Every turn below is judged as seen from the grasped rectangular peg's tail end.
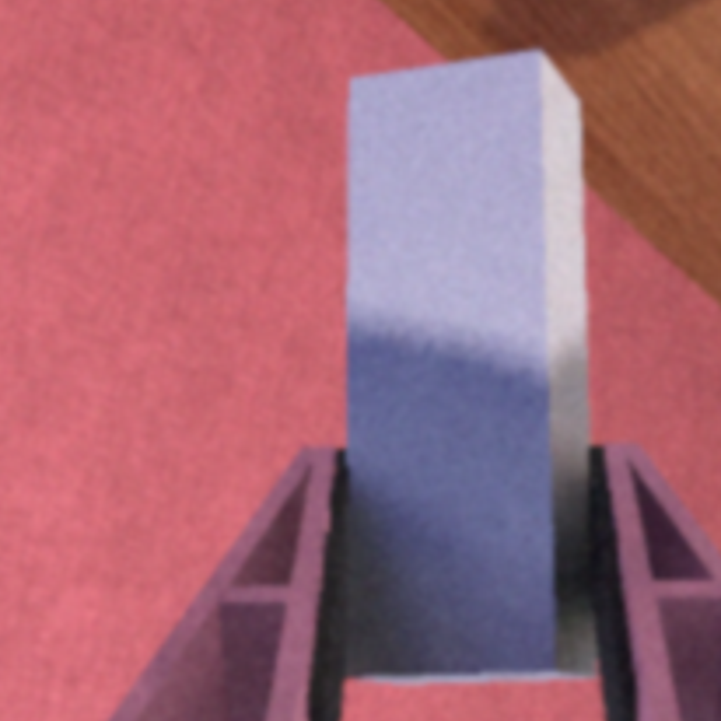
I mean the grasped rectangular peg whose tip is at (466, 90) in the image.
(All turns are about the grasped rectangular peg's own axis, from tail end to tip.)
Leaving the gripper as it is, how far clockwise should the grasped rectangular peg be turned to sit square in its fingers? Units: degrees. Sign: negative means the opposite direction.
+19
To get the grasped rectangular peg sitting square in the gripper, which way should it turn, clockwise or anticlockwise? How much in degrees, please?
19 degrees clockwise
